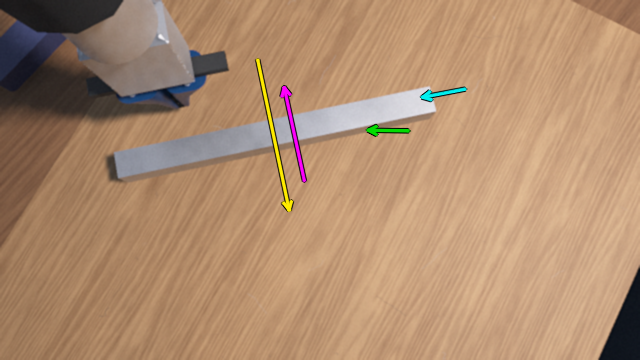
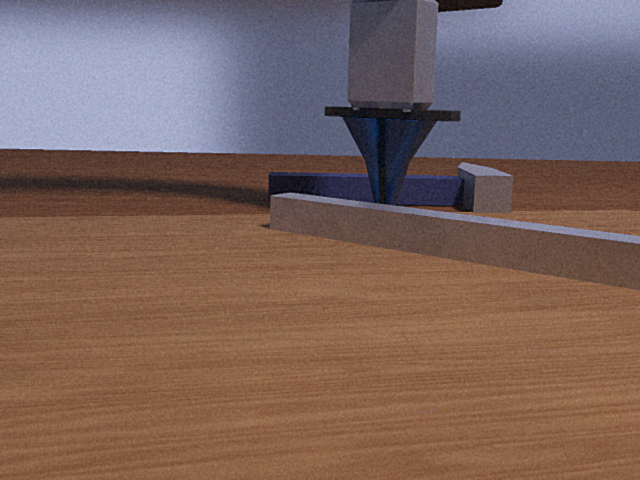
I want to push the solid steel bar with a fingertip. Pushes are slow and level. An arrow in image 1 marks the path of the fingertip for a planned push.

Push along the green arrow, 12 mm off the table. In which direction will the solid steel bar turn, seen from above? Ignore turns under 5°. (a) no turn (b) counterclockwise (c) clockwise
a
